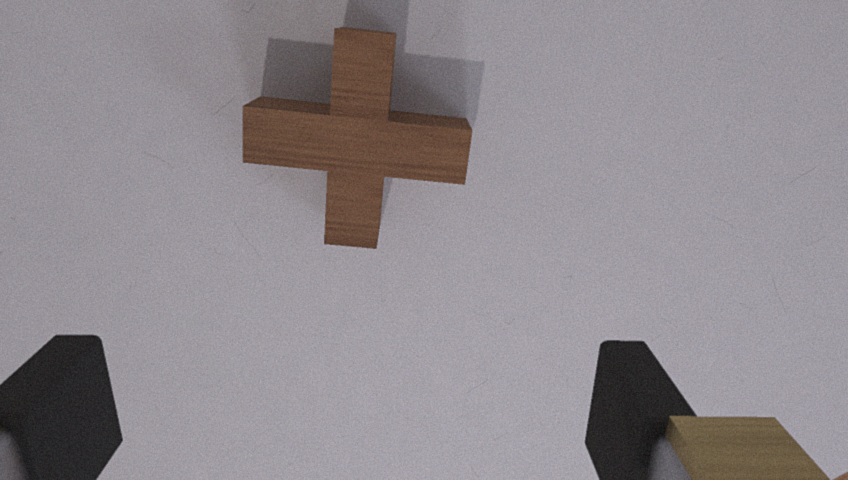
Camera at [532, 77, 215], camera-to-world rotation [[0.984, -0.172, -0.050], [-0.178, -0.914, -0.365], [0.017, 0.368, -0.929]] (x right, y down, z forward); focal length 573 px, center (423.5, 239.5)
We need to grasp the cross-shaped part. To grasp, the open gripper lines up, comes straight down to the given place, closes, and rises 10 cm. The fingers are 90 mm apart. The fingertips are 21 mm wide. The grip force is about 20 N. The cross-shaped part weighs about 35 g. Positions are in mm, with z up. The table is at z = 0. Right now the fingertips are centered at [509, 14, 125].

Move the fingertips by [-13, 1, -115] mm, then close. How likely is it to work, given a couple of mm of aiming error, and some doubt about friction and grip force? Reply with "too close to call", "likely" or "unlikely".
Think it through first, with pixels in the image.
Open fingertips: [228, 206] and [468, 210]
Their height above the table: 10 mm
Way in: clear.
The fingers overlap it by 14 mm from their tips.
Width at the pads: 20 mm
Once gripped, the pads press on it head-on.
Weight: about 35 g
Center of mass: [359, 139], 28 mm horizontally from the middle of where it's gripped
The pads can hold that.
Answer: likely
